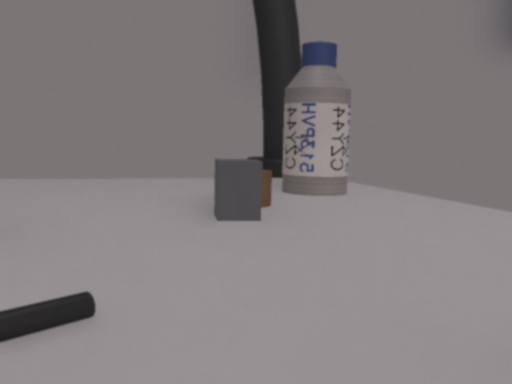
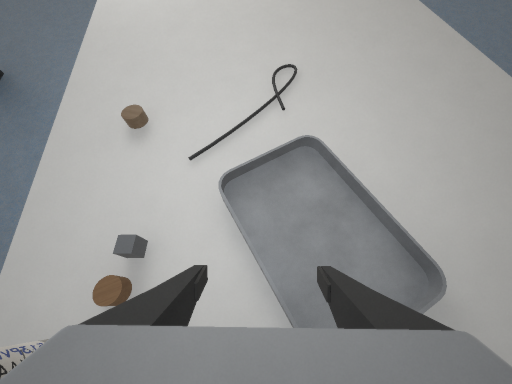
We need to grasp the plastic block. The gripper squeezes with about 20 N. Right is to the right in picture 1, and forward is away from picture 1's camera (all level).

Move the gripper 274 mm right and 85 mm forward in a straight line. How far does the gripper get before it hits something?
All the way
